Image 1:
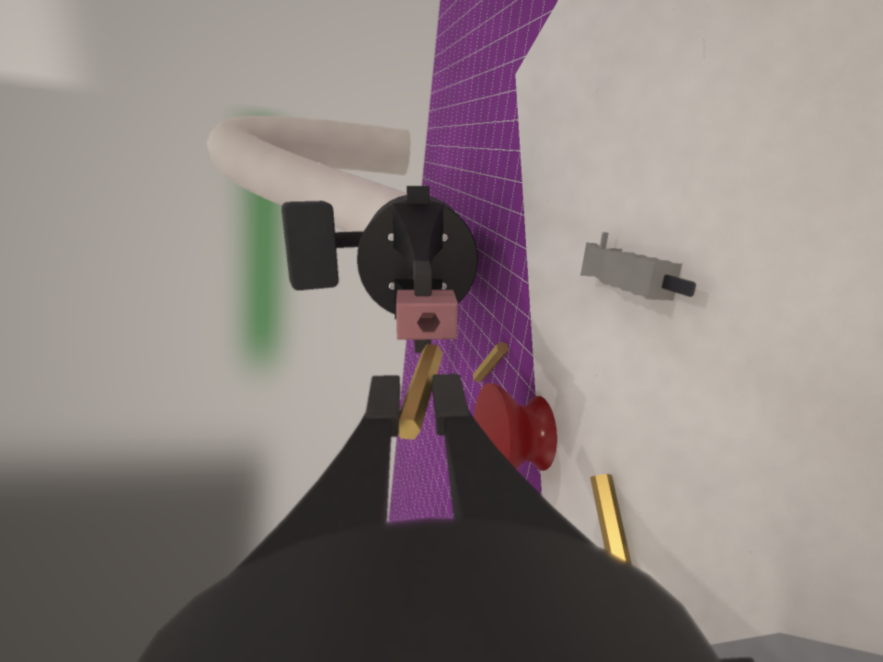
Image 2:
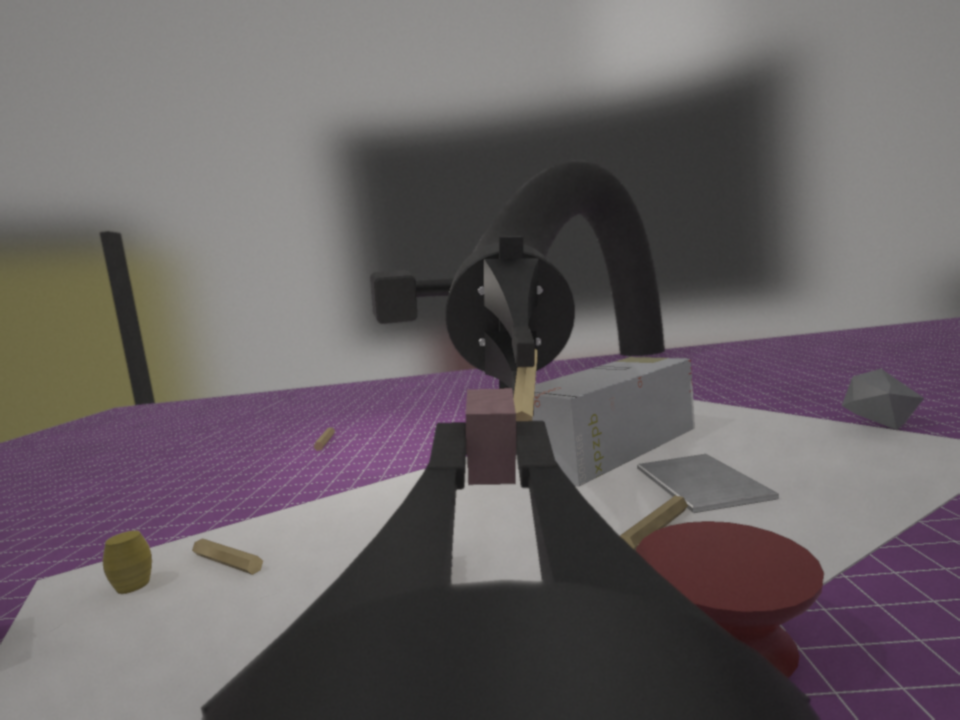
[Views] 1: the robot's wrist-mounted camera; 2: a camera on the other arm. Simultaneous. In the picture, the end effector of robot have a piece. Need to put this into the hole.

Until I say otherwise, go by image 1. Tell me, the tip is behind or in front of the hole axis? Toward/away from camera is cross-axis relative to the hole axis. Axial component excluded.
Behind

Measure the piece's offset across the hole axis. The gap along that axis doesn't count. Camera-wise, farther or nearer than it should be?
Farther

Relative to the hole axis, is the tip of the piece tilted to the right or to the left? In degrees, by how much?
Right, 13°

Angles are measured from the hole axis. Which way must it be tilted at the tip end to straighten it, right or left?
left

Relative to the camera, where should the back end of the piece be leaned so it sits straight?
Toward the camera

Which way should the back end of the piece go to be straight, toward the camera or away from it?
Toward the camera, by 6°.
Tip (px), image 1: (432,352)
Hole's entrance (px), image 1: (428,322)
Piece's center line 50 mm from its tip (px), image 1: (408,424)
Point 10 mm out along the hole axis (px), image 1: (429,330)
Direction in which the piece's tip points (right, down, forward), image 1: [0.14, -0.44, 0.89]
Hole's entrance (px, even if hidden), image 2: (490,422)
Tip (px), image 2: (521,420)
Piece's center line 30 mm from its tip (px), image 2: (525,379)
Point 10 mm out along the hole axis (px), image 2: (490,411)
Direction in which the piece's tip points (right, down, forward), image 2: [-0.13, 0.49, -0.86]
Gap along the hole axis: 5 mm
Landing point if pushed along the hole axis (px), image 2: (522,425)
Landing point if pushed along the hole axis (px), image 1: (431,348)

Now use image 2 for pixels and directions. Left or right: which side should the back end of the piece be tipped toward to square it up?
Left

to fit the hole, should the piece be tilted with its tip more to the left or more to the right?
right
